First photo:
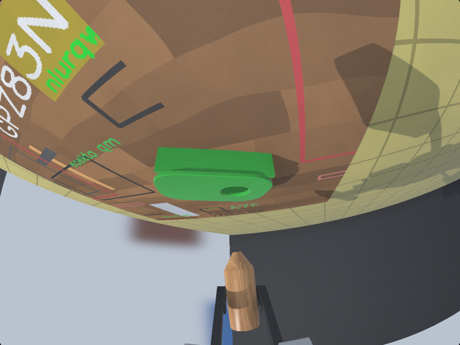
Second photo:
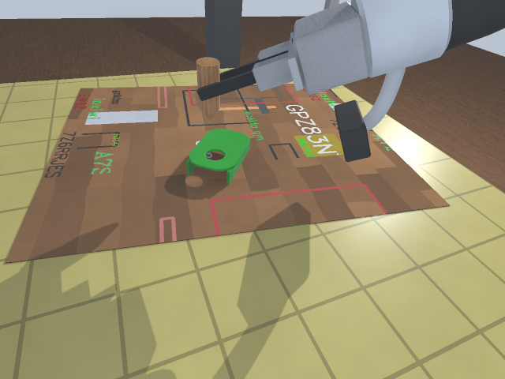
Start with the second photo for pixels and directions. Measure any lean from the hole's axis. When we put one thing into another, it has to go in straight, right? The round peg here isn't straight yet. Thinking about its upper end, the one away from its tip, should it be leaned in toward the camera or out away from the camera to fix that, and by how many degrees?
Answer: Out away from the camera, 4 degrees.

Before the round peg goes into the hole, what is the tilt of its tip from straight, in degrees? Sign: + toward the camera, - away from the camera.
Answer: -4°

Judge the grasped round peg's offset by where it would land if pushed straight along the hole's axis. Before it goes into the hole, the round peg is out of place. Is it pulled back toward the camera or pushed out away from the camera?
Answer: Pushed out

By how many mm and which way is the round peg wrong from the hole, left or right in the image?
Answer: 4.7 mm left

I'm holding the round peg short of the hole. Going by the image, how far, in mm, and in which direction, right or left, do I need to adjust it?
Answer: 4.7 mm, right
